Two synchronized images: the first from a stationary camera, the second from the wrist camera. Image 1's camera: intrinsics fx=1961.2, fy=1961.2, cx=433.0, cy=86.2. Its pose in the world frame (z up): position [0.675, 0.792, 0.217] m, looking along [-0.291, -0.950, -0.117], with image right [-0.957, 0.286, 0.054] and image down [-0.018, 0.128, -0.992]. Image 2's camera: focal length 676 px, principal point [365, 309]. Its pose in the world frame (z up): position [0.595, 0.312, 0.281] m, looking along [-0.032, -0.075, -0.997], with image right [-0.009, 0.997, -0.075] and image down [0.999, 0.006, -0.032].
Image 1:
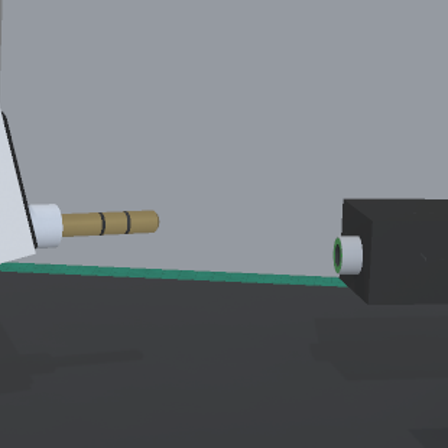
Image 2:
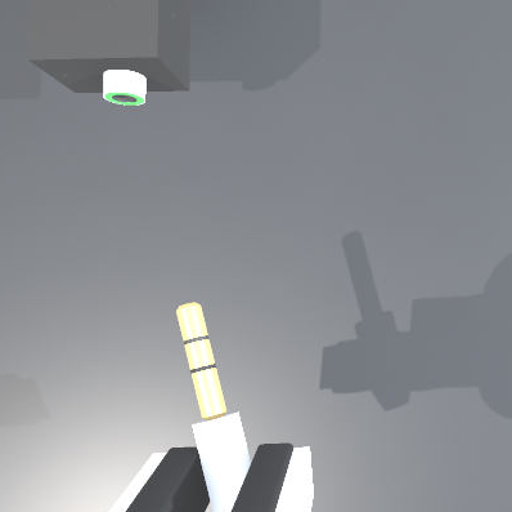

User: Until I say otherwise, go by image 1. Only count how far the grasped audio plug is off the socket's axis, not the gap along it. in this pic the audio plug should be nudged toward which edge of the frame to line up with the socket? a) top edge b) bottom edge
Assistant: b
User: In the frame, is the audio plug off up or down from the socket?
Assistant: up
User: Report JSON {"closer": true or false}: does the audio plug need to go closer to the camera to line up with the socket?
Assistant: {"closer": false}
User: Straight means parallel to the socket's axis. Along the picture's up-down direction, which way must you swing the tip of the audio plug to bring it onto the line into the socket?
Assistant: Downward
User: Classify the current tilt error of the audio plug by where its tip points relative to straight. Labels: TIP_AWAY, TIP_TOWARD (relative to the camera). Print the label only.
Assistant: TIP_AWAY
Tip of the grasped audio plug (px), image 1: [156, 221]
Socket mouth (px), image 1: [337, 255]
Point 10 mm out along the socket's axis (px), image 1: [305, 255]
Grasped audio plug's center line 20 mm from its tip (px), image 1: [89, 224]
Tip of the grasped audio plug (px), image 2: [187, 304]
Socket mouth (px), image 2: [124, 98]
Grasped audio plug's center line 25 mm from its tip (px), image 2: [210, 399]
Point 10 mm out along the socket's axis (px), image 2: [123, 133]
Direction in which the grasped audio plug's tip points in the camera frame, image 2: [-0.25, -0.97, 0.06]
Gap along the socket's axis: 59 mm
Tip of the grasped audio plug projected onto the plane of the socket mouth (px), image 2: [191, 76]
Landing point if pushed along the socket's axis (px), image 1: [361, 220]
